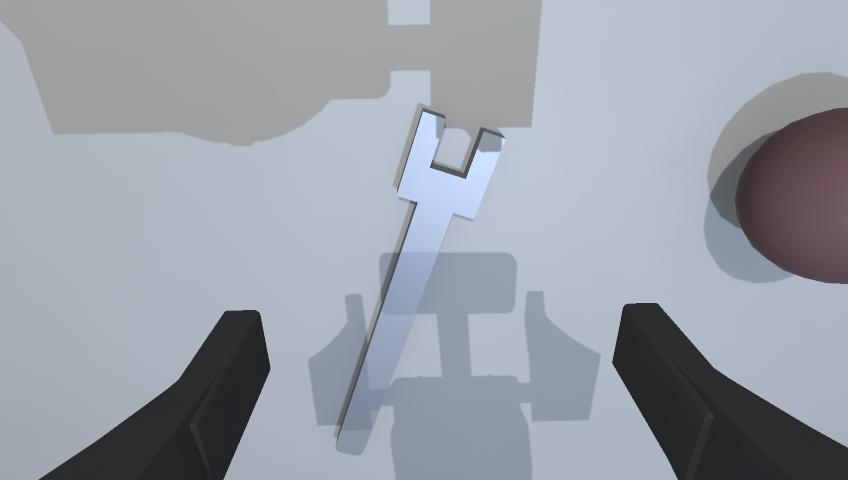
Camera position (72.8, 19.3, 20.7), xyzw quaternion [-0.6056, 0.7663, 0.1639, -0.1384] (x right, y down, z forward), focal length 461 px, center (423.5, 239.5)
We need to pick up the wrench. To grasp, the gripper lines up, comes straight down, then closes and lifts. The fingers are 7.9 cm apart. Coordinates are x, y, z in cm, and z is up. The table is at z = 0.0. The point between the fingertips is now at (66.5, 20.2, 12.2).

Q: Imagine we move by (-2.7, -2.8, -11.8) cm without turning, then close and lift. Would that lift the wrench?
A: No

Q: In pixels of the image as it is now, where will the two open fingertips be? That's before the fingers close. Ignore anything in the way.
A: (416, 222) and (581, 219)
